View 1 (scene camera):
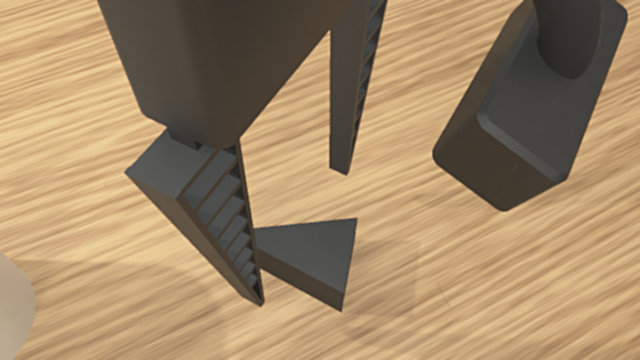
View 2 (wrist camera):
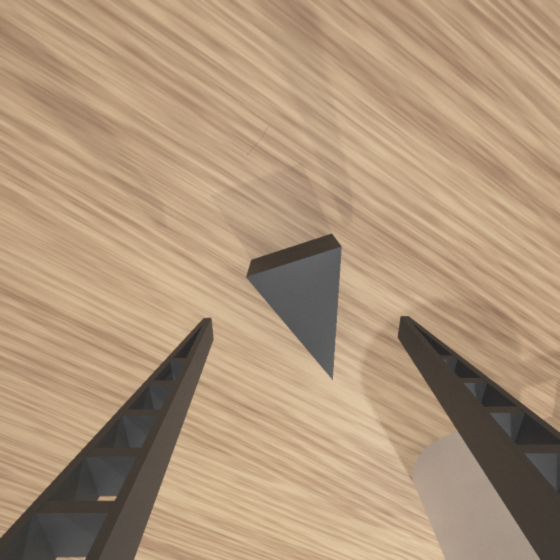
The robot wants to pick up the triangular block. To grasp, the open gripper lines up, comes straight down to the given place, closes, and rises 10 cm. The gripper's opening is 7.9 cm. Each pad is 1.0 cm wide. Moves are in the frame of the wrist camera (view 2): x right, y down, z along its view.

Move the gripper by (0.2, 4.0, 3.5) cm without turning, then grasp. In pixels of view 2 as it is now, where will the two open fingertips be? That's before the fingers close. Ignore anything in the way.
(230, 393) and (376, 392)

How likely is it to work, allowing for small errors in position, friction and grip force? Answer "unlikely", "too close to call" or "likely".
unlikely

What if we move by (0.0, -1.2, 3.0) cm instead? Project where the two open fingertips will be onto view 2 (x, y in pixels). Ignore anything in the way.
(225, 295) and (376, 294)

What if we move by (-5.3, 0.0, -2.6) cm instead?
(39, 340) and (272, 338)

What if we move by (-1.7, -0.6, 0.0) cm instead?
(171, 315) and (358, 313)

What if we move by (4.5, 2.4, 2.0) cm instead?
(312, 370) and (473, 368)
